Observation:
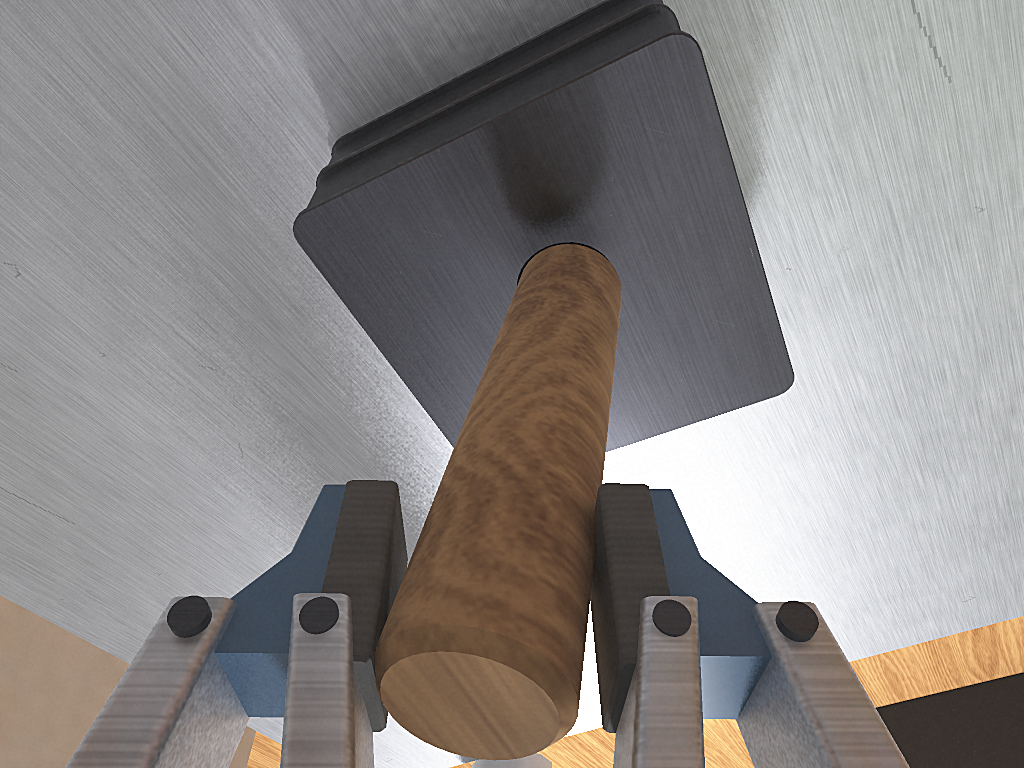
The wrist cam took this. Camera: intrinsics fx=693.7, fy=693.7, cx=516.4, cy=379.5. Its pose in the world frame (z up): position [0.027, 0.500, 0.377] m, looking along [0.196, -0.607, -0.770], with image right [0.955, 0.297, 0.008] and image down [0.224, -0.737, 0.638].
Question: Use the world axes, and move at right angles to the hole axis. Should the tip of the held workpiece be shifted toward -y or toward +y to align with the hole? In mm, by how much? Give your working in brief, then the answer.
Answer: Move to the right ≈ -1.0 mm, along [0.90, 0.44, 0.00]
Move further from the camera ≈ 5.7 mm, along [0.44, -0.90, 0.00]
y: -1.0 × 0.44 + 5.7 × -0.9 = -5.6 mm
So: -y, 5.6 mm
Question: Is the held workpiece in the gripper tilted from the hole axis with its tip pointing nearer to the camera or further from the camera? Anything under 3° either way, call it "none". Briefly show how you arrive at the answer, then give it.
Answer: Tip at (570, 289)
50 mm back along its center line: (542, 405)
If it were straight, that would be at (588, 427)
The difference has a component of 24.1 px nearer to the camera
At about 3.83 px/mm, that's 24.1 / 3.83 = 6.3 mm
Its rear end leans asin(6.3 / 50) = 7° that way, so its tip points further from the camera
So: further
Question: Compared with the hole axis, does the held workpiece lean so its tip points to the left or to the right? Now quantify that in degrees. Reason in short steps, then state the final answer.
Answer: Tip at (570, 289)
50 mm back along its center line: (542, 405)
If it were straight, that would be at (588, 427)
The difference has a component of 42.3 px to the left
At about 5.22 px/mm, that's 42.3 / 5.22 = 8.1 mm
Its rear end leans asin(8.1 / 50) = 9° that way, so its tip points to the right
So: right, 9°
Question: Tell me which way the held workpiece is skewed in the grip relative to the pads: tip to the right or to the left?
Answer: right
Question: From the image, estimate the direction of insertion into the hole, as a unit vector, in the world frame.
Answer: [0.00, 0.00, -1.00]
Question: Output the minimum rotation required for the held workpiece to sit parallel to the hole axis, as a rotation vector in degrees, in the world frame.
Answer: [2, 12, 0]
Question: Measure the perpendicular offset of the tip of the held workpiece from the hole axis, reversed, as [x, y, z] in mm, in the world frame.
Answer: [1.6, -5.6, 0.0]
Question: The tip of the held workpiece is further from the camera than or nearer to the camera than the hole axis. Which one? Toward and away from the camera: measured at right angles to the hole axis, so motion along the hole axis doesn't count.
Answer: nearer
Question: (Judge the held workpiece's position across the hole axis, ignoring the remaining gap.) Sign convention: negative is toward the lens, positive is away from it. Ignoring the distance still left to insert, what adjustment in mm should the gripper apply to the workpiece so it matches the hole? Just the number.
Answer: 5.7
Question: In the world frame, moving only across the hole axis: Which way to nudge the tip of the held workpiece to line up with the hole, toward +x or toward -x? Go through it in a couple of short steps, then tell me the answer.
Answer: Move to the right ≈ -1.0 mm, along [0.90, 0.44, 0.00]
Move further from the camera ≈ 5.7 mm, along [0.44, -0.90, 0.00]
x: -1.0 × 0.9 + 5.7 × 0.44 = 1.6 mm
So: +x
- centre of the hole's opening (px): (566, 286)
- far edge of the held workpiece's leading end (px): (574, 327)
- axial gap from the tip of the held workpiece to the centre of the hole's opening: 10.4 mm
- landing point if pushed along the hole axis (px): (568, 267)
